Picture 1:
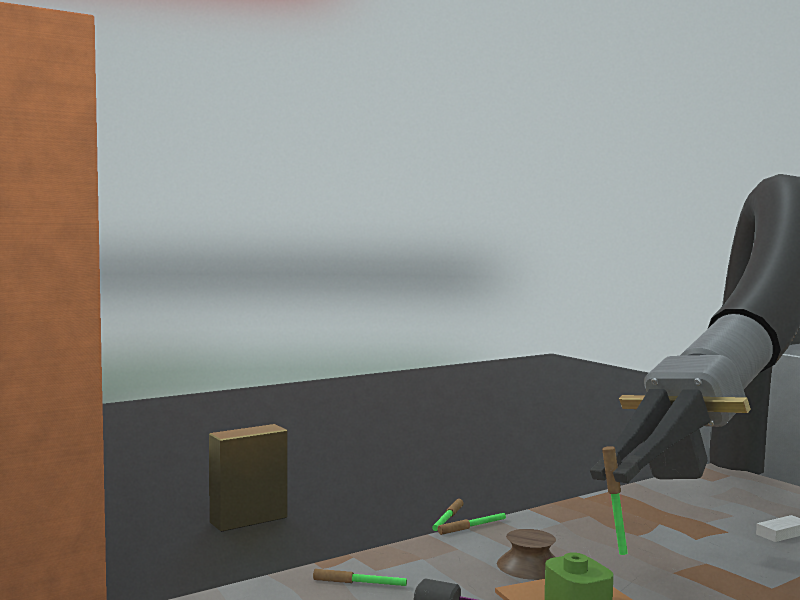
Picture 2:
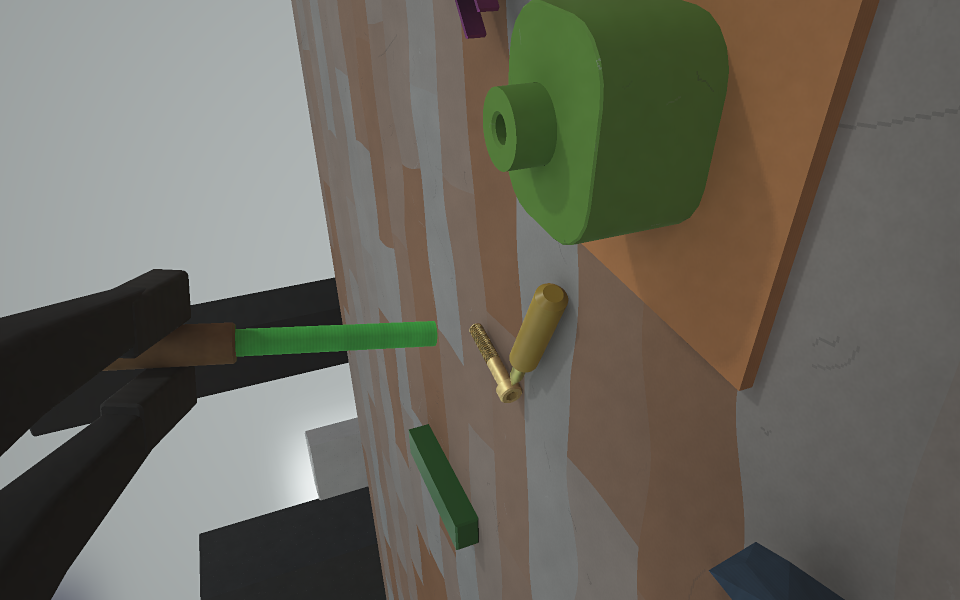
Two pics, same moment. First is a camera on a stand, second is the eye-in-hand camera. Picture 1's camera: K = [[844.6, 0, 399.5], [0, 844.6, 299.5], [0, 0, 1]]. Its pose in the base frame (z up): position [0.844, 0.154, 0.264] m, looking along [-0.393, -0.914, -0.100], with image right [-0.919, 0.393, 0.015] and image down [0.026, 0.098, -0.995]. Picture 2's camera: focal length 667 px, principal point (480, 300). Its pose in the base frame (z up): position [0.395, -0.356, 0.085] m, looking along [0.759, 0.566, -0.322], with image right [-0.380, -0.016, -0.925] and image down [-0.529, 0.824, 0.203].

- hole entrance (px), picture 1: (575, 557)
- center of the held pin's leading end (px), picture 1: (623, 553)
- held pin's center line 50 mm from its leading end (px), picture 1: (612, 477)
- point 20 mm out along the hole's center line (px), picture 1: (577, 528)
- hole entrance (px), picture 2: (498, 130)
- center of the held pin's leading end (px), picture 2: (434, 333)
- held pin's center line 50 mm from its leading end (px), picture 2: (179, 345)
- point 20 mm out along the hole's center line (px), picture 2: (400, 142)
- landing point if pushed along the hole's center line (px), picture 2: (507, 316)
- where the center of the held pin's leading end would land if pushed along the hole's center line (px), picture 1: (622, 578)
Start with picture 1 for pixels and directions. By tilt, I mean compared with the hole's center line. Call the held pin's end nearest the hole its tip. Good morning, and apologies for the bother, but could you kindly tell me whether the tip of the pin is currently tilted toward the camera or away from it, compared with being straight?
Toward
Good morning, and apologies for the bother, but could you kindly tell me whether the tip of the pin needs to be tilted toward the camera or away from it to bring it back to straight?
Away
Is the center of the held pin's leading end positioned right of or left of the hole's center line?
right
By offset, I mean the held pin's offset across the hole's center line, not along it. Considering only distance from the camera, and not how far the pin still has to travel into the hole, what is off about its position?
It is too close to the camera
